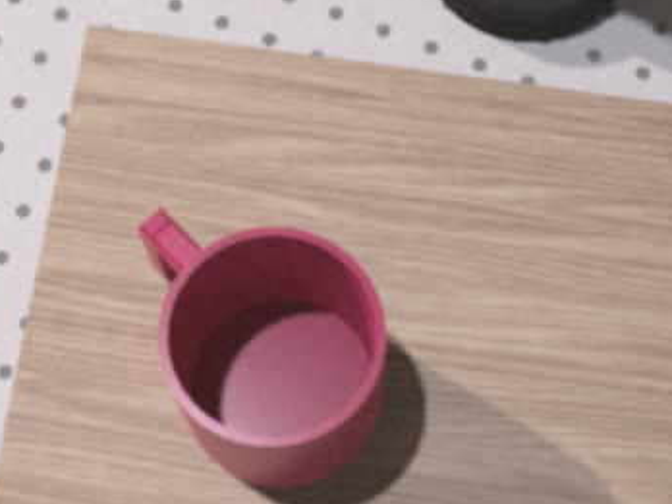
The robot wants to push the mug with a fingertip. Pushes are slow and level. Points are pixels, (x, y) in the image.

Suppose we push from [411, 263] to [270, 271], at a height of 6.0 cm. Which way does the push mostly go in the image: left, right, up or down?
left

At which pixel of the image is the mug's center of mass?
[267, 357]

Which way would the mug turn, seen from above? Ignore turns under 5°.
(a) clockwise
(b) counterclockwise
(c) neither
b
